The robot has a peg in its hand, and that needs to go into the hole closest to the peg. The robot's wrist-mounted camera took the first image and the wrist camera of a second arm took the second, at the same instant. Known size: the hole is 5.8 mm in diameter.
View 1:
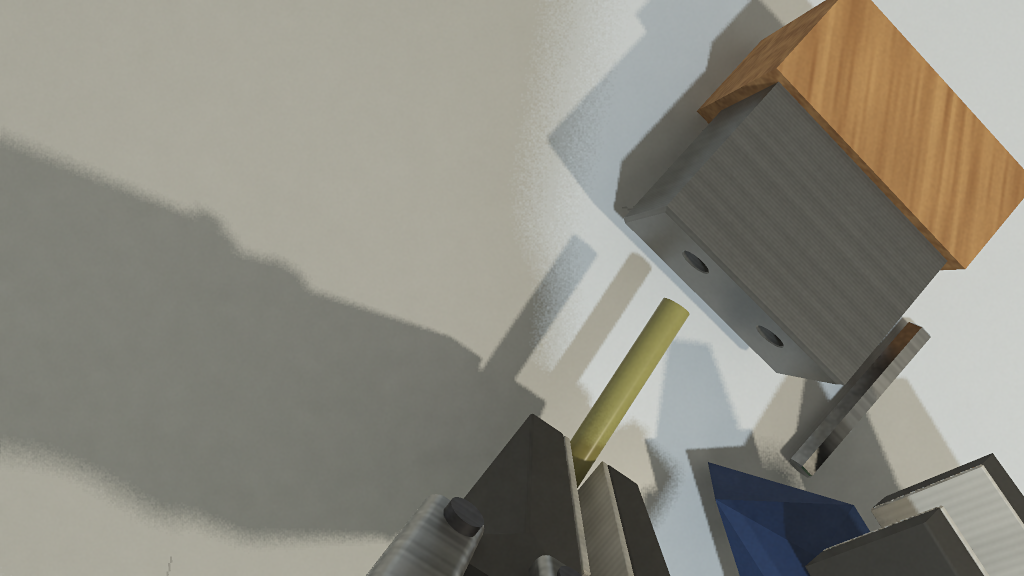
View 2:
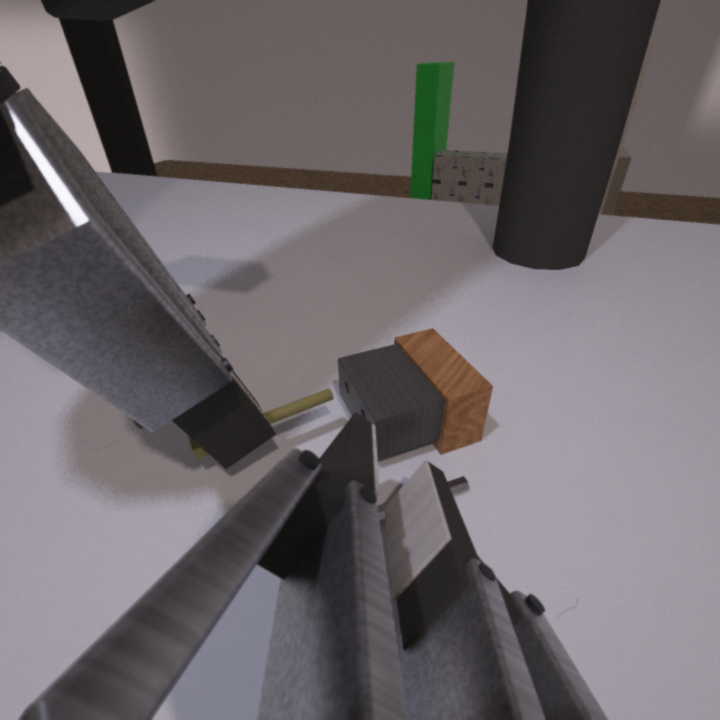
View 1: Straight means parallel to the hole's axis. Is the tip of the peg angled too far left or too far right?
Too far left
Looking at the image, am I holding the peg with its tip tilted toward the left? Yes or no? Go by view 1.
Yes
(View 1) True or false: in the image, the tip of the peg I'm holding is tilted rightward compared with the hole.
False
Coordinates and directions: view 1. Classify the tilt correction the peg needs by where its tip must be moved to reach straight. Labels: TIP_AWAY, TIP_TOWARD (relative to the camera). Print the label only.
TIP_AWAY
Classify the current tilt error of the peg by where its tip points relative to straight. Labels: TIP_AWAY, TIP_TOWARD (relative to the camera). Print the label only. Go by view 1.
TIP_TOWARD
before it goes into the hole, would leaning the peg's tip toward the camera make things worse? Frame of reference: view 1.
yes
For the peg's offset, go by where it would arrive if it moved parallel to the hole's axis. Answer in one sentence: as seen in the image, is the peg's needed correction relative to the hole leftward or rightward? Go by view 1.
Its needed correction is leftward.
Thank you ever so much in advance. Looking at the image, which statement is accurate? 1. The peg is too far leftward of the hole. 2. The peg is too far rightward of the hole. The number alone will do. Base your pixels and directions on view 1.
2
